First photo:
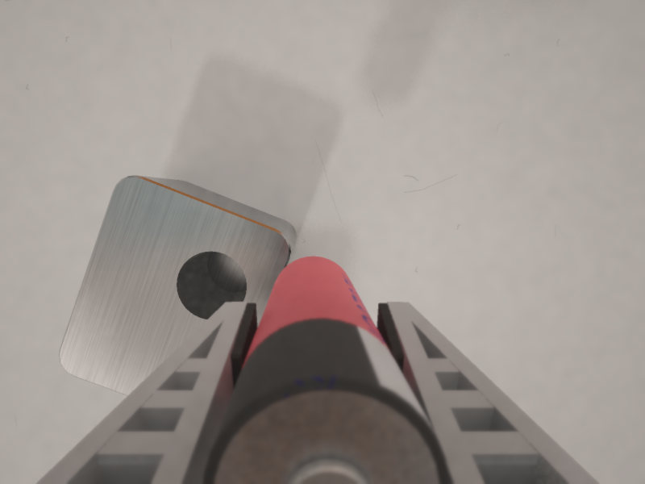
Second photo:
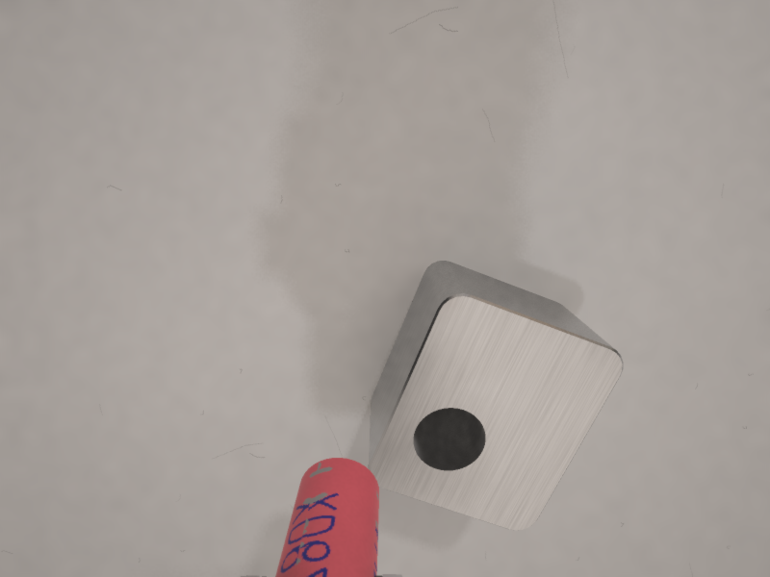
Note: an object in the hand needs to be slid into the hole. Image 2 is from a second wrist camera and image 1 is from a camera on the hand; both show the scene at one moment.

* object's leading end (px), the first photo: (313, 295)
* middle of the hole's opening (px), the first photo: (211, 286)
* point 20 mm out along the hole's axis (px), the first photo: (191, 303)
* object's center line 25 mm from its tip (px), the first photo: (315, 326)
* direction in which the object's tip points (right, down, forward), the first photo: [-0.03, -0.10, 1.00]
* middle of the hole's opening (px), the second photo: (449, 439)
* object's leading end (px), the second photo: (339, 490)
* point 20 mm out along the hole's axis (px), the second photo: (460, 485)
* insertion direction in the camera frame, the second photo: [0.01, -0.27, 0.96]
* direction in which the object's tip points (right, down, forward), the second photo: [0.02, -0.29, 0.96]
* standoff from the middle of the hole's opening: 19.2 mm
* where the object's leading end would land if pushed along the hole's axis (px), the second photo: (344, 446)
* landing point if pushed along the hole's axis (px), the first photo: (313, 279)

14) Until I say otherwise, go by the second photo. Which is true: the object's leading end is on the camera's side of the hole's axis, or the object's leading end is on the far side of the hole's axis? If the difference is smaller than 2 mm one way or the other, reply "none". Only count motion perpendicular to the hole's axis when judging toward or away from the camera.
none

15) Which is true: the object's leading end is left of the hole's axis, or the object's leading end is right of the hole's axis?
left

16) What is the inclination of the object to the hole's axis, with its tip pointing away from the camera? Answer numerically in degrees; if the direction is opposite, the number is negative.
-1
